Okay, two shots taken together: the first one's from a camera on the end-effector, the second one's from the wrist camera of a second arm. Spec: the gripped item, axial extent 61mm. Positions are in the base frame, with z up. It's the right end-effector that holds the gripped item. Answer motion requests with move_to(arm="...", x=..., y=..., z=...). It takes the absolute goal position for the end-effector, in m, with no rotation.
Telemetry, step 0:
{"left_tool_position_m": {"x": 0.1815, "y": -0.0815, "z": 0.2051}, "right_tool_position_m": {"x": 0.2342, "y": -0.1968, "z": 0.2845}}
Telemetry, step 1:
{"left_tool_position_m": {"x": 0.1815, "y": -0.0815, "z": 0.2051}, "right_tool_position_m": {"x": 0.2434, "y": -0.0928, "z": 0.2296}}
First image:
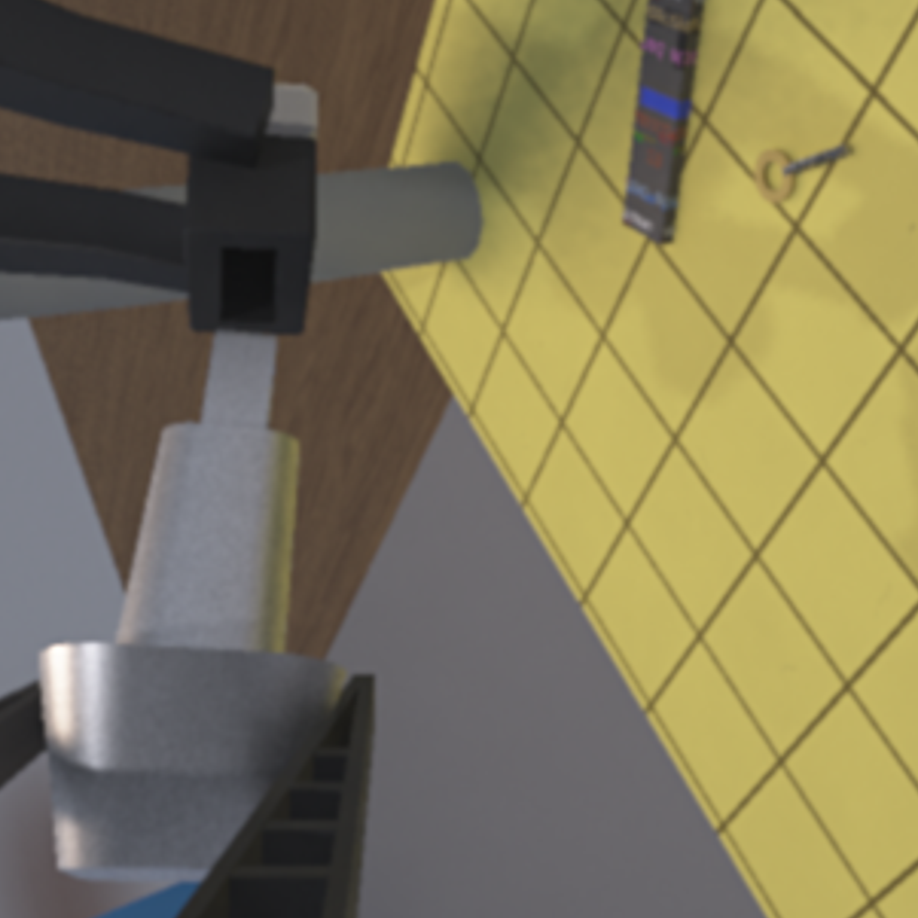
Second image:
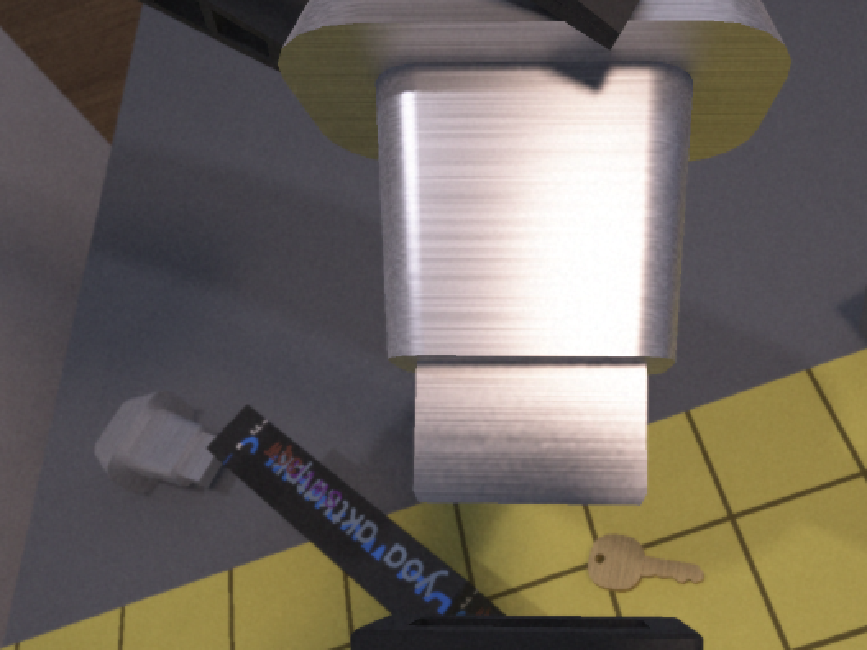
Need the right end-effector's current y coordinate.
-0.0928 m
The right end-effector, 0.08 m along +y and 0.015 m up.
move_to(arm="right", x=0.2434, y=-0.0128, z=0.2446)
